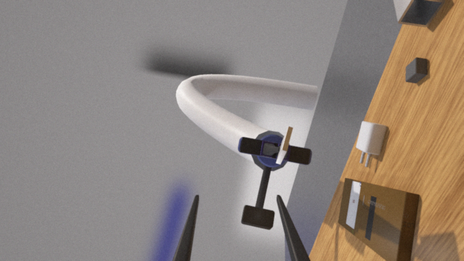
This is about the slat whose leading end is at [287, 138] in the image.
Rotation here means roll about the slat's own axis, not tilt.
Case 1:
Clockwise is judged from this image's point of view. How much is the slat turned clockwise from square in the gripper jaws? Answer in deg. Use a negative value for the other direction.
7.2
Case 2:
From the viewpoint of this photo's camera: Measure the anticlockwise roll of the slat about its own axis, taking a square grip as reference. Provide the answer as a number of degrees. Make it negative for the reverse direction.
-7.2
